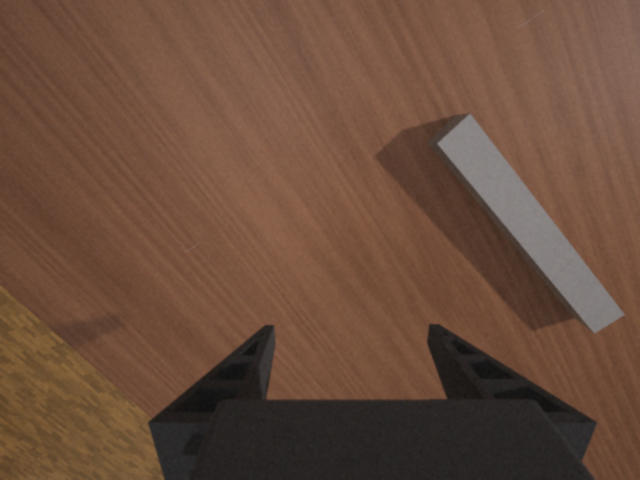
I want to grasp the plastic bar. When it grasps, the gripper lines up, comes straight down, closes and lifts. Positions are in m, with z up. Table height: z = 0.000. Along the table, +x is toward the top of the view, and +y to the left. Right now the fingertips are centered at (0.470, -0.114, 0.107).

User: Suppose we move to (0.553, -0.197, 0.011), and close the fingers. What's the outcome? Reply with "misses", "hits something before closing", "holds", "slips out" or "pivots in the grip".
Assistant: slips out
